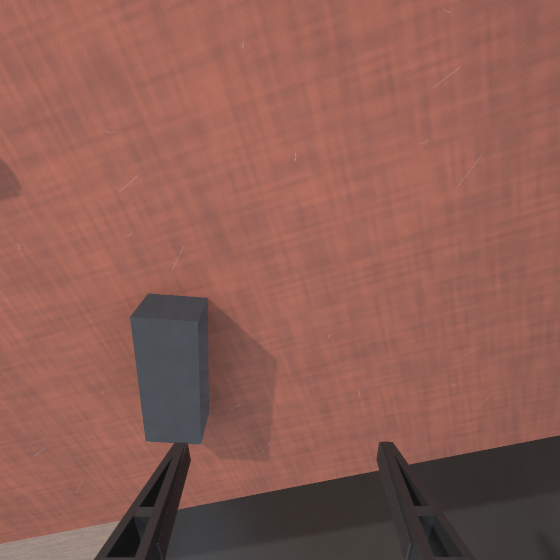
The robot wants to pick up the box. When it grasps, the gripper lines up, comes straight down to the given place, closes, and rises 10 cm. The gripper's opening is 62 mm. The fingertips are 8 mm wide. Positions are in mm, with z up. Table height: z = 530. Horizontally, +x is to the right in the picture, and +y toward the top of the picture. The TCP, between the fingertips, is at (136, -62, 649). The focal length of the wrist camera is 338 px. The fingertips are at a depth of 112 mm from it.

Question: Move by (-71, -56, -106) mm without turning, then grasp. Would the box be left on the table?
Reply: No

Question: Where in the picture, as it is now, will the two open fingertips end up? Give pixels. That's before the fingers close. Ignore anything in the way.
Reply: (133, 370) and (224, 370)

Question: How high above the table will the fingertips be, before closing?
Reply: 13 mm

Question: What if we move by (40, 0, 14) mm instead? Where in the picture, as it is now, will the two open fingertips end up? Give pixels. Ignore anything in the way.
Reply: (314, 493) and (527, 492)

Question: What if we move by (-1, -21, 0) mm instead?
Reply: (192, 491) and (367, 491)

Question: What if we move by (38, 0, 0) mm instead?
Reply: (305, 451) and (494, 451)

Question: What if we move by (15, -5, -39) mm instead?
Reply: (246, 381) and (387, 380)

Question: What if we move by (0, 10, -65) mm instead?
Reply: (219, 320) and (345, 319)

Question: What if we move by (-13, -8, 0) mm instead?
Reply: (153, 466) and (335, 466)

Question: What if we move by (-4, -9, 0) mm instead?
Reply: (180, 469) and (362, 468)
